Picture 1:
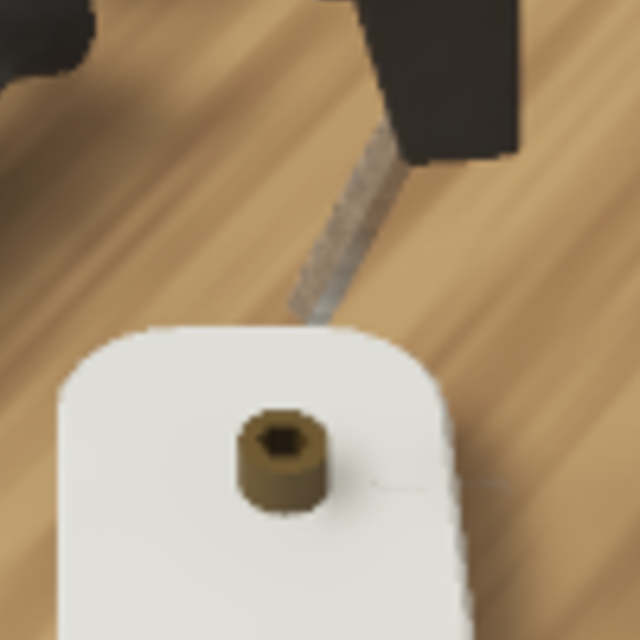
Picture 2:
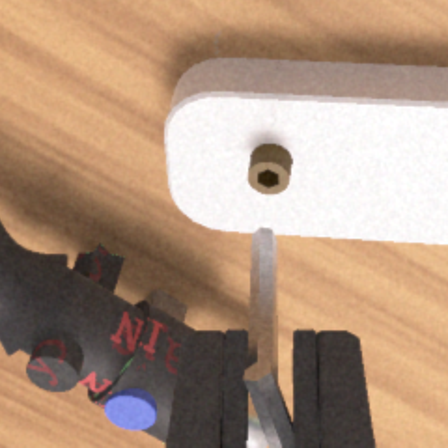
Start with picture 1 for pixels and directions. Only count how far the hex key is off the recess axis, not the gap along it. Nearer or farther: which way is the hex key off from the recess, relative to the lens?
Nearer
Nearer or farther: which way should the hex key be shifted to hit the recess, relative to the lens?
Farther
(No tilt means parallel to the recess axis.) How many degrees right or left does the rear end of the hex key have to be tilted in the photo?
18° left.
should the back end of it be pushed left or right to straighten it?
left
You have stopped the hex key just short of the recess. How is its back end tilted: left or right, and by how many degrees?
Right, 18°
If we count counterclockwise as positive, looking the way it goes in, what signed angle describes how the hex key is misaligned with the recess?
18°
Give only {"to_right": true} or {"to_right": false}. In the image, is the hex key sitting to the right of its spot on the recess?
{"to_right": true}
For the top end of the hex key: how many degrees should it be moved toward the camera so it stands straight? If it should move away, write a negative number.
-6°
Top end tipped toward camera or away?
toward
